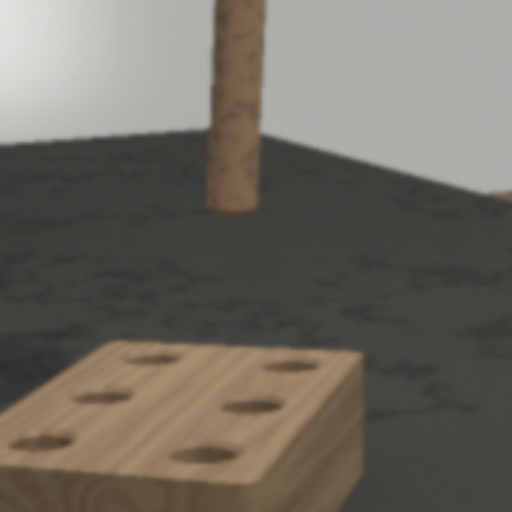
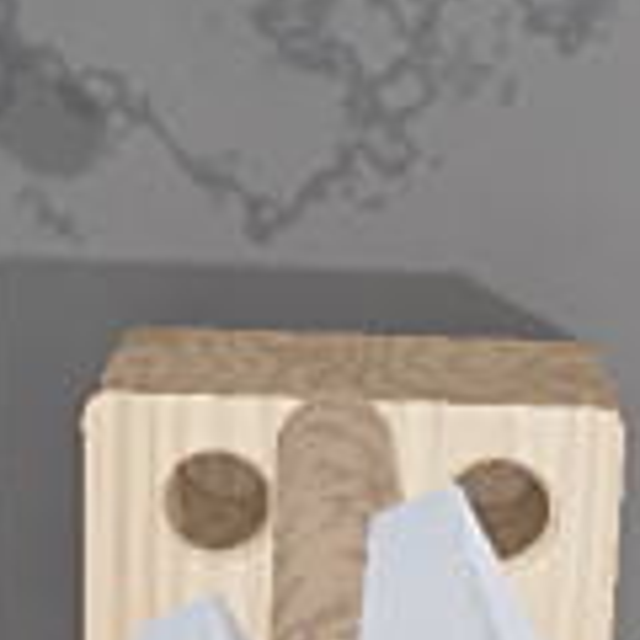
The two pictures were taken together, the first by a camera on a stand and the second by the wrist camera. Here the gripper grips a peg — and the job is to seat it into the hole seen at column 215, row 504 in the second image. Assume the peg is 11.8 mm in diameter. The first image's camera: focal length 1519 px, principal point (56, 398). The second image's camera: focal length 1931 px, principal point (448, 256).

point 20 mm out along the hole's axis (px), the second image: (197, 572)
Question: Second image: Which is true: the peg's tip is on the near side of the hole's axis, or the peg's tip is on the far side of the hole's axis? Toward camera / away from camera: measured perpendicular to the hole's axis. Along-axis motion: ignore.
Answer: near side
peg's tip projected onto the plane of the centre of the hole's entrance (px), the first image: (234, 341)
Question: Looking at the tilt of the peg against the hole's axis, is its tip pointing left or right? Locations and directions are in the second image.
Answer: left
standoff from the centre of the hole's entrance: 31 mm
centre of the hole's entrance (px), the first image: (151, 357)
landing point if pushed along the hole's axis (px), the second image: (345, 354)
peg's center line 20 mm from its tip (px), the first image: (235, 126)
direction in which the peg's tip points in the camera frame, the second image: [-0.08, -0.21, 0.98]
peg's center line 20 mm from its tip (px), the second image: (339, 512)
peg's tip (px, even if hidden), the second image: (335, 444)
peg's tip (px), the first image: (231, 212)
